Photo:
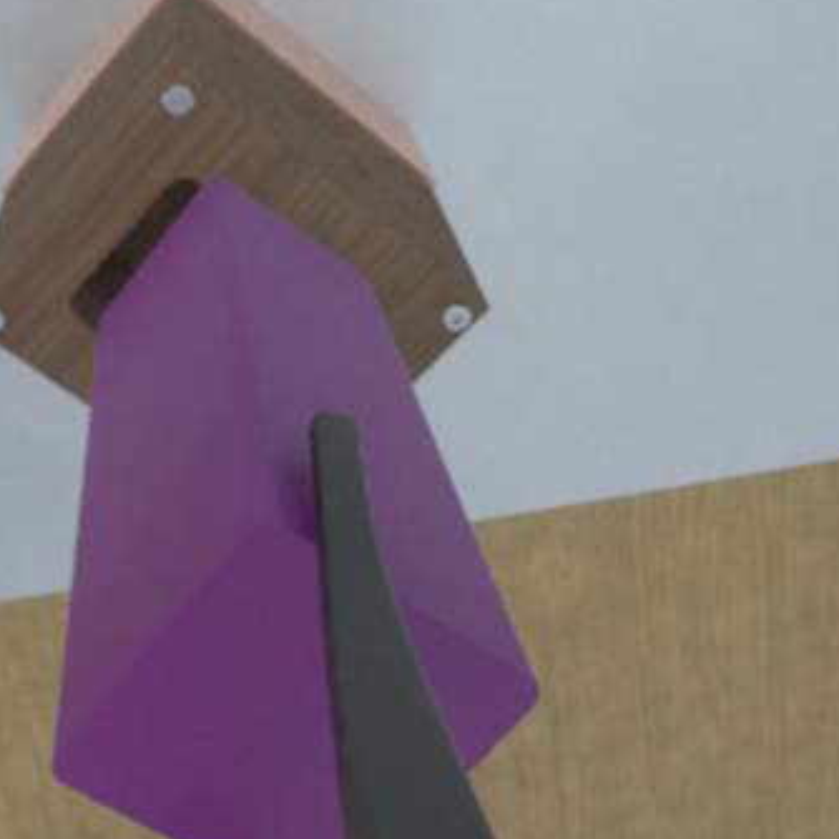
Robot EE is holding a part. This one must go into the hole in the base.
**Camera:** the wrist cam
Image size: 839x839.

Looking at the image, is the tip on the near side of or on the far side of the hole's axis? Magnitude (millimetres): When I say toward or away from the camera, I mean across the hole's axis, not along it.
Near side, 12.5 mm
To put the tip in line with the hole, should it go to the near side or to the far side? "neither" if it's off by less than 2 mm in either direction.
Far side
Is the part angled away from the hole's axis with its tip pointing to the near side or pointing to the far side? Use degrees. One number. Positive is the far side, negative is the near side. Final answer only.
3
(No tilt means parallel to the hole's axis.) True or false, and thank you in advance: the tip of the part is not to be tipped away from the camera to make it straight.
True
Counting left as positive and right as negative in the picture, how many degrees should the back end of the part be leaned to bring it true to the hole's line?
2°
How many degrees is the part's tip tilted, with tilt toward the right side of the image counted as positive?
-2°
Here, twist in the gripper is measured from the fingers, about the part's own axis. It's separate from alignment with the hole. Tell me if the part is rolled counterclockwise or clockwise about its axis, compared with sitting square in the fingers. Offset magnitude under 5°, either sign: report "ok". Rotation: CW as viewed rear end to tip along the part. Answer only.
Clockwise
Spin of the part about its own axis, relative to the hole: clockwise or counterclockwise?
Counterclockwise
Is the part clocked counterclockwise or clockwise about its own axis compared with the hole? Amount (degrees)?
Counterclockwise, 3°
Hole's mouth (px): (196, 296)
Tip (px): (234, 304)
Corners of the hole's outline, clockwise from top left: (182, 171), (330, 283), (208, 410), (62, 308)
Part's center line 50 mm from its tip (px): (257, 457)
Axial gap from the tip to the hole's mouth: 27.1 mm
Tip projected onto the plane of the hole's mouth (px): (231, 241)
